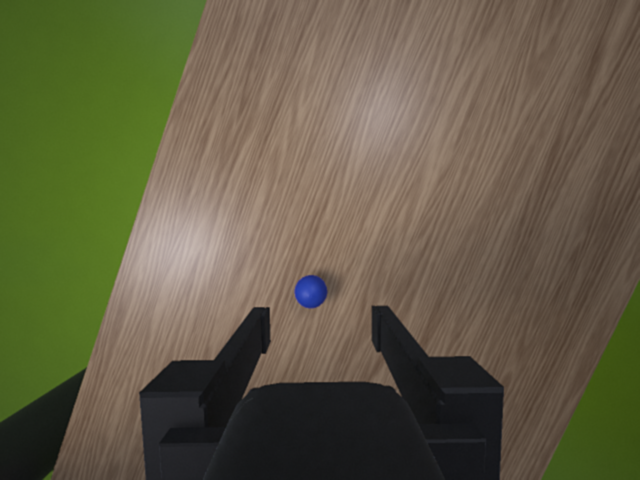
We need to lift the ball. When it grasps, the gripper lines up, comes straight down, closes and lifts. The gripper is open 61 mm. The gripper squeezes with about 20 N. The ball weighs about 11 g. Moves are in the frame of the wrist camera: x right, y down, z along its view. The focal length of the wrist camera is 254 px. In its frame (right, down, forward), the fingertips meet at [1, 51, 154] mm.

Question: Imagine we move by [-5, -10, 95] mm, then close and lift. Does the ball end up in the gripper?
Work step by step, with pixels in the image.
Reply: Open fingertips: [283, 281] and [346, 281]
Their height above the table: 18 mm
Way in: clear.
The fingers overlap it by 14 mm from their tips.
Width at the pads: 31 mm
Once gripped, the pads press on it about 10° from head-on.
Weight: about 11 g
Center of mass: [310, 291], 8 mm horizontally from the middle of where it's gripped
The pads can hold that.
Answer: Yes
